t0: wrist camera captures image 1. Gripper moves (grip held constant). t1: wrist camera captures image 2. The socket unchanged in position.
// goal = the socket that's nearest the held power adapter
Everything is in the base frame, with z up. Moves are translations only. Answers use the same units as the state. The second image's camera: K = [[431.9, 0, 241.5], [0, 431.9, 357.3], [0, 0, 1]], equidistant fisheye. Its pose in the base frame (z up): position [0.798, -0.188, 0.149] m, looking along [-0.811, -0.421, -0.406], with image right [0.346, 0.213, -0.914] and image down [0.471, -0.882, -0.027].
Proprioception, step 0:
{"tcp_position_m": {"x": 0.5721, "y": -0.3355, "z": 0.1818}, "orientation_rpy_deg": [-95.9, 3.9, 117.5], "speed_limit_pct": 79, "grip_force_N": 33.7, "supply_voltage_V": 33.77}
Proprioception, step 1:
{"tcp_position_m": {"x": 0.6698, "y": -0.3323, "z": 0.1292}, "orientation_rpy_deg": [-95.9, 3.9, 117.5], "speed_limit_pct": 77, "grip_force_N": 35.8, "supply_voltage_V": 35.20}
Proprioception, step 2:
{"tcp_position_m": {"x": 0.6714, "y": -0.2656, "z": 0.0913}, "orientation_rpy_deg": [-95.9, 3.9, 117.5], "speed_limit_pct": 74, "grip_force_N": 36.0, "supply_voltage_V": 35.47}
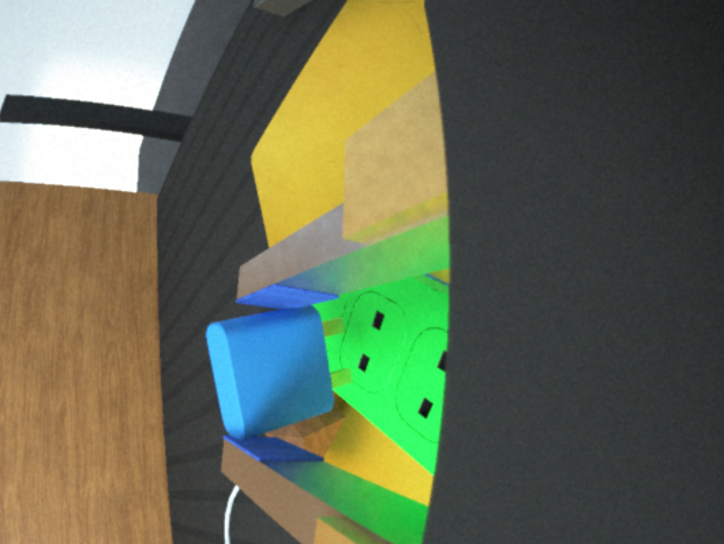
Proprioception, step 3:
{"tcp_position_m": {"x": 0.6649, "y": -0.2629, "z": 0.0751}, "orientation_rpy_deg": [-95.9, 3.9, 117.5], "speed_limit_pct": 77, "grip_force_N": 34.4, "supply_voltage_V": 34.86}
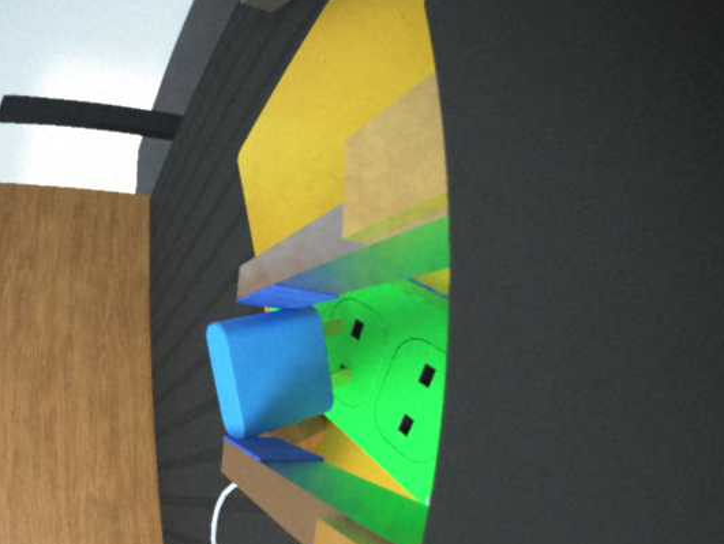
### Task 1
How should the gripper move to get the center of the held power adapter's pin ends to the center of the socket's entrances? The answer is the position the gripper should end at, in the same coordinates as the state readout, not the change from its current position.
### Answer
{"x": 0.6646, "y": -0.2641, "z": 0.0722}

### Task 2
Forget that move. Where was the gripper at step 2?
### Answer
{"x": 0.6714, "y": -0.2656, "z": 0.0913}

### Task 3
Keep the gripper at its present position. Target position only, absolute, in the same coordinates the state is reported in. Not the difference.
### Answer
{"x": 0.6649, "y": -0.2629, "z": 0.0751}
